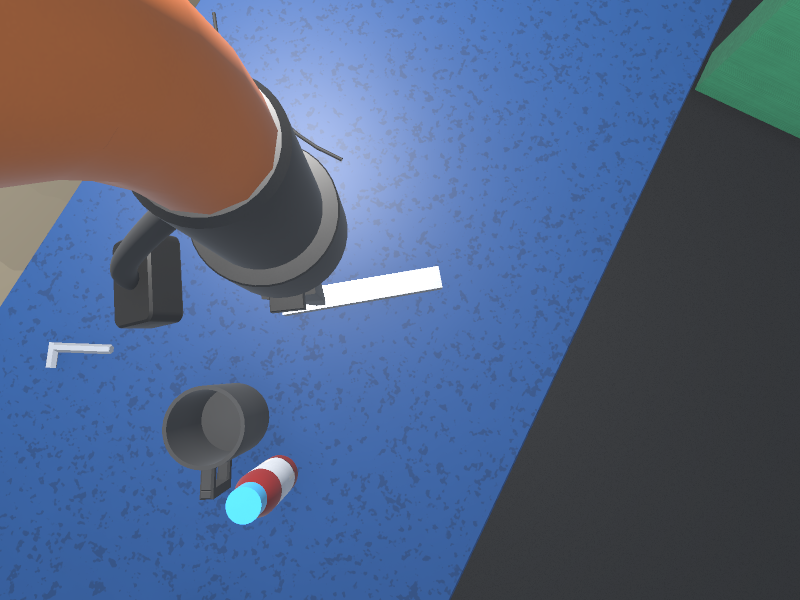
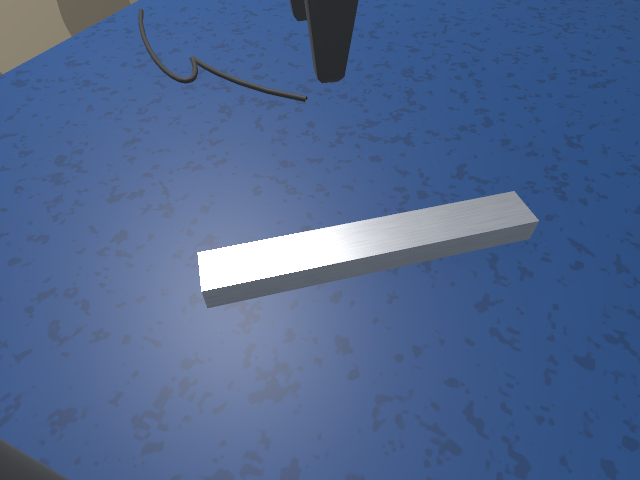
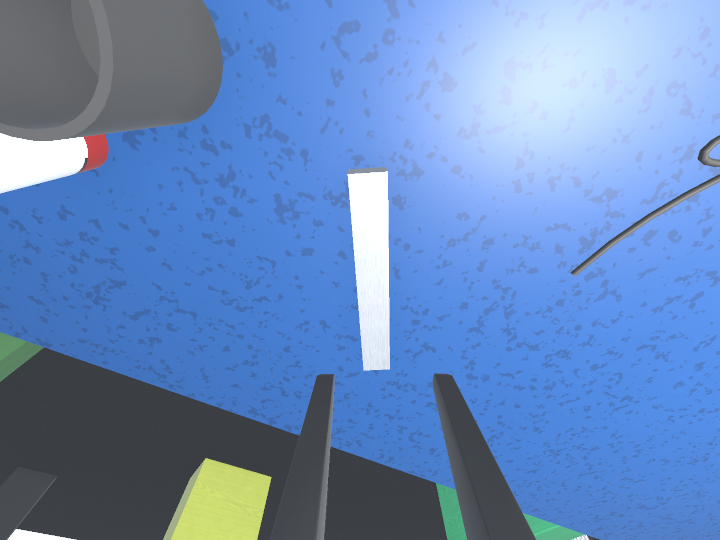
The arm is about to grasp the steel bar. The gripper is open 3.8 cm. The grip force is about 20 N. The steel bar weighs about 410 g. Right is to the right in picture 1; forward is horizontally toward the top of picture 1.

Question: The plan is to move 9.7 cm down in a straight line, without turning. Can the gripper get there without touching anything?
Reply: Yes.
